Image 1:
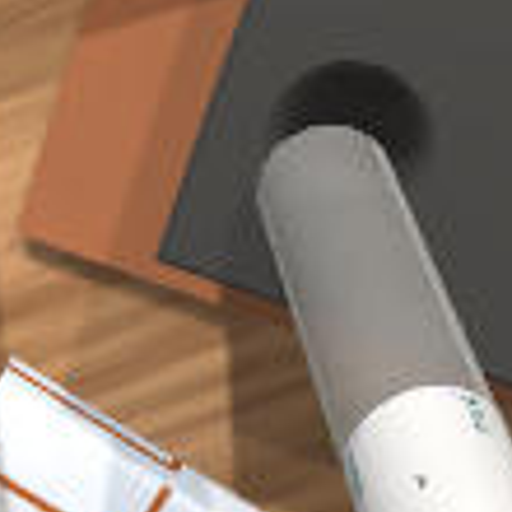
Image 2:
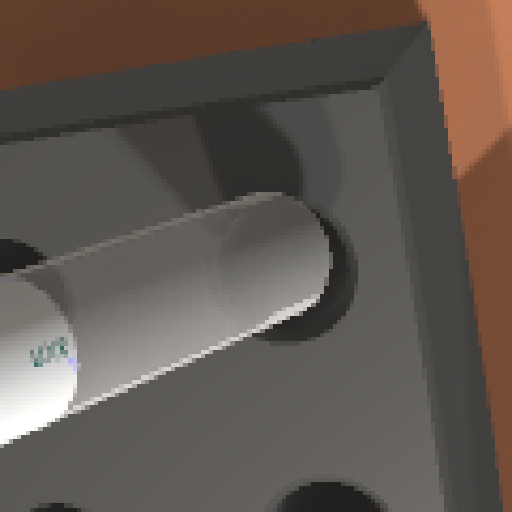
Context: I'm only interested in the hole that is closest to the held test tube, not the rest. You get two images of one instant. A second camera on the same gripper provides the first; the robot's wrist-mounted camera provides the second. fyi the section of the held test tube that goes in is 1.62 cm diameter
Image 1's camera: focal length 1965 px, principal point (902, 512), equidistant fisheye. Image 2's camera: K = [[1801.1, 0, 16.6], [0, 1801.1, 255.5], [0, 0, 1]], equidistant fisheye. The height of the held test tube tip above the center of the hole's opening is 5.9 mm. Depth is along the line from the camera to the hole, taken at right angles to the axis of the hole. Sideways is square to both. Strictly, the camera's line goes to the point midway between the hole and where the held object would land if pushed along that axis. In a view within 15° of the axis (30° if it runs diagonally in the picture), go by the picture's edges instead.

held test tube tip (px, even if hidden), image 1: (323, 182)
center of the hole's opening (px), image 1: (350, 144)
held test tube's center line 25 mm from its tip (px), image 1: (365, 295)
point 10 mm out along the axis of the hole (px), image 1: (342, 169)
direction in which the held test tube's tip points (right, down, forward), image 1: [-0.41, -0.61, 0.67]
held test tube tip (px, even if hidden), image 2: (278, 252)
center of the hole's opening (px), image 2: (280, 269)
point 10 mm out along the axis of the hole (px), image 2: (265, 290)
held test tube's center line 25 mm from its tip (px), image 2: (169, 294)
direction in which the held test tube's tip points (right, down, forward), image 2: [0.62, -0.20, 0.76]
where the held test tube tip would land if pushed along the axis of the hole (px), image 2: (287, 240)
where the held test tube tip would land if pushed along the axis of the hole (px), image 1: (327, 167)
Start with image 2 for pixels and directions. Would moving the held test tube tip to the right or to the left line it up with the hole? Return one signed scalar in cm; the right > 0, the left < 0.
-0.07
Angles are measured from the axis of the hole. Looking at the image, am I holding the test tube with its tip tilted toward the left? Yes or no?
No
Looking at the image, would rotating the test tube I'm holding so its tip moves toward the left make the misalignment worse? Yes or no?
No
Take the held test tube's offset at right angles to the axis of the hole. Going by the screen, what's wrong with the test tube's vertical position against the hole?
It's high
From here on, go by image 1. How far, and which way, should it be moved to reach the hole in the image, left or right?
1.8 mm right
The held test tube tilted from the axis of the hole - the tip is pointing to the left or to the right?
left
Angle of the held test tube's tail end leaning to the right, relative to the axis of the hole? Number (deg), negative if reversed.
+18.3
